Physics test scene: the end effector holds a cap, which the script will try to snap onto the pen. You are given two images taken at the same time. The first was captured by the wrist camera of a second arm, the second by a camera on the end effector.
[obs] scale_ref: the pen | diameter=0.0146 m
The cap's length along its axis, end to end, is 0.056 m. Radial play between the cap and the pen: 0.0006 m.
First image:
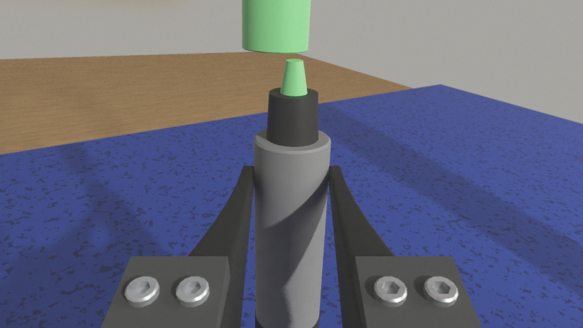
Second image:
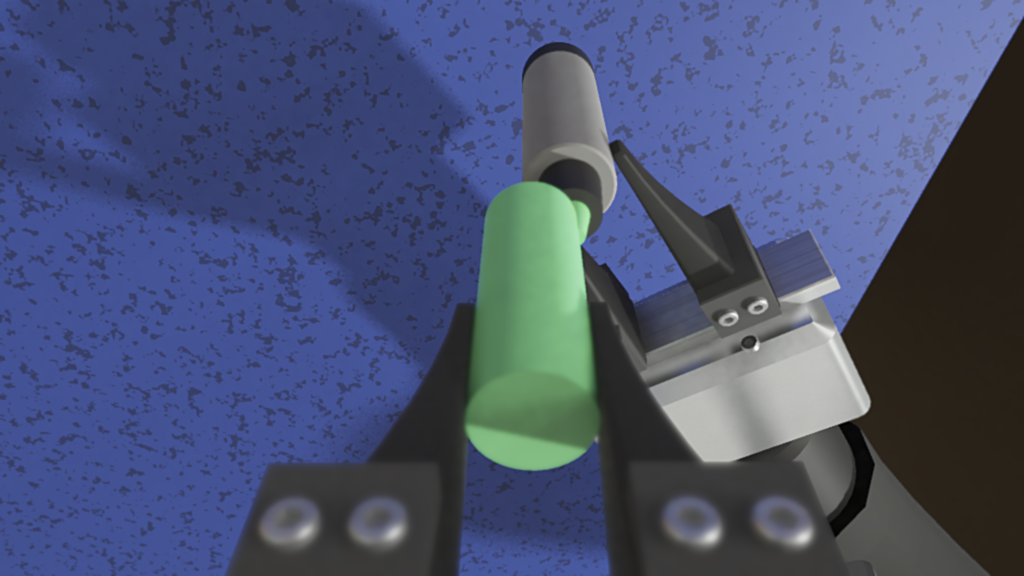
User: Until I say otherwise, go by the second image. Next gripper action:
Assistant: Swing the cap's tail end 2.1° further from the camera, pivoting on its leading end. Shift the cap 8.5 mm to the right and 4.9 mm further from the camera. Then guide it straight on.
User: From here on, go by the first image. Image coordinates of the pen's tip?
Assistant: [294, 60]
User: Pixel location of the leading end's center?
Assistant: [275, 49]
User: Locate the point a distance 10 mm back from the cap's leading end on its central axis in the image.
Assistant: [276, 10]
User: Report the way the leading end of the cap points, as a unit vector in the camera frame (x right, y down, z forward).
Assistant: [-0.04, 0.93, 0.37]
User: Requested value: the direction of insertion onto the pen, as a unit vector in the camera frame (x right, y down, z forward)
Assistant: [-0.03, 0.91, 0.40]
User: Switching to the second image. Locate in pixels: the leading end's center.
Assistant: [530, 222]
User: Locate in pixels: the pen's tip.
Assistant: [574, 237]
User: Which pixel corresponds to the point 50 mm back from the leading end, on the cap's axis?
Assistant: [532, 391]
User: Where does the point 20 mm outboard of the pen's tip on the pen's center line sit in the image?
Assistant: [580, 295]
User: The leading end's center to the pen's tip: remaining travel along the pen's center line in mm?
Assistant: 1.4 mm
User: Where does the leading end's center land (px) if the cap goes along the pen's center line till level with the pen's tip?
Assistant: [530, 219]
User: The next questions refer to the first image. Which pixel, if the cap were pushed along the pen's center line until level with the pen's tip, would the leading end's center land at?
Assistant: [274, 54]
